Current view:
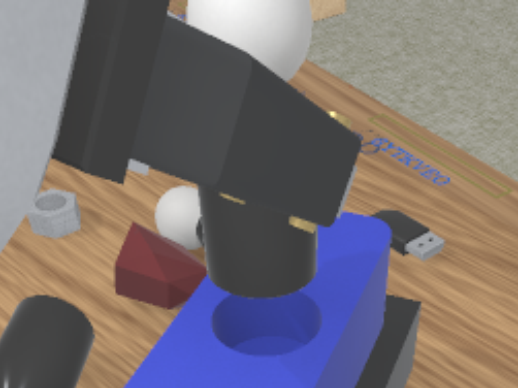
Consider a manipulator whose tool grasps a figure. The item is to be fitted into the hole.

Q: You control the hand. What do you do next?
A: Swing the figure's back end 4° toward the viewer, pivoting on its leading end. Shift the figure 7 mm toward the viewer. Then guide it straight in.
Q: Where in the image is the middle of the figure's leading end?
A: (262, 269)
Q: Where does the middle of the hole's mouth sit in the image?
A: (266, 319)
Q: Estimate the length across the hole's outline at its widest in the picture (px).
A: 111 px
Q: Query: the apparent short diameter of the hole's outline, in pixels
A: 71 px
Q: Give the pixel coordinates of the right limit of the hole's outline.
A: (321, 316)
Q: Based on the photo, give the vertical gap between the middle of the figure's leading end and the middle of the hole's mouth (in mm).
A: 9 mm
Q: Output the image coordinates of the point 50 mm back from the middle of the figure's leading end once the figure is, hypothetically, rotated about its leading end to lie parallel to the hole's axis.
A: (247, 46)
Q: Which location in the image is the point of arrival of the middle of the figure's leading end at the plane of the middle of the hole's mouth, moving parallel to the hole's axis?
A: (264, 300)
